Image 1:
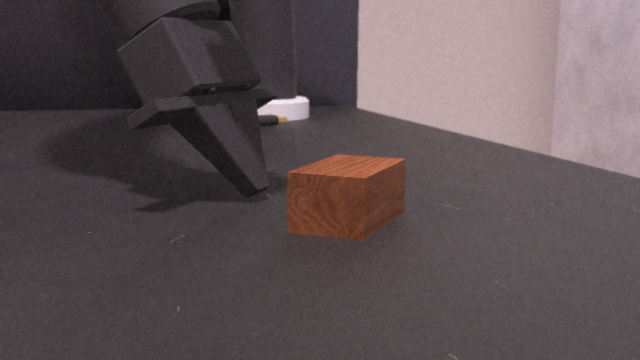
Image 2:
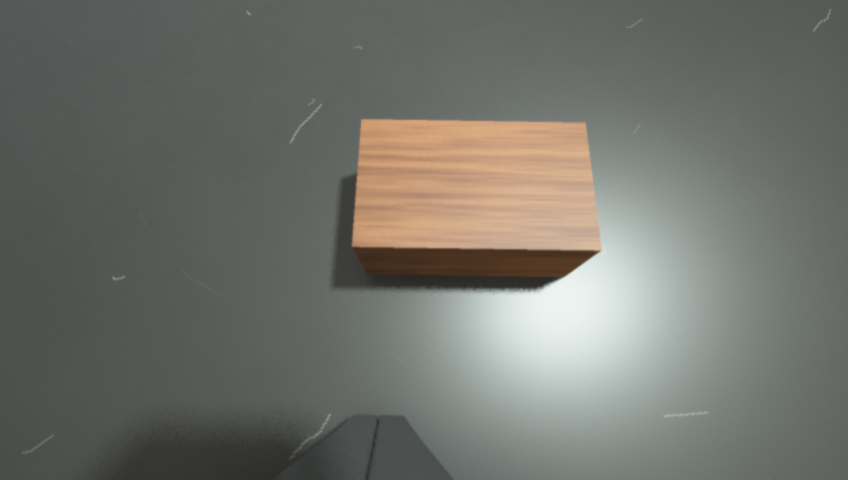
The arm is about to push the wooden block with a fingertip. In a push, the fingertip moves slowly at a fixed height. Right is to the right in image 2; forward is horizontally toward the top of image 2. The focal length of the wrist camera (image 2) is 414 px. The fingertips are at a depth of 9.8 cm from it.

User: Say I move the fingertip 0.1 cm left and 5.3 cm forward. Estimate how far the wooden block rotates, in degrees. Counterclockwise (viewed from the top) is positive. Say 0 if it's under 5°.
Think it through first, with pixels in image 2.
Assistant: The push goes from (378, 429) to (381, 222).
In image 2, it goes mostly up.
The center of mass is at (469, 202). Projected to the push's height, it's at (466, 214).
The push's line passes left of the center of mass.
Pushing up, left of the center of mass, turns it clockwise.
Answer: -24

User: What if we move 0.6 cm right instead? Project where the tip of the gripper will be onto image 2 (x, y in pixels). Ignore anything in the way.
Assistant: (405, 429)

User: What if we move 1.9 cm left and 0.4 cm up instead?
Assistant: (292, 432)

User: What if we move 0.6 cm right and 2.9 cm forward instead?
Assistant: (407, 307)
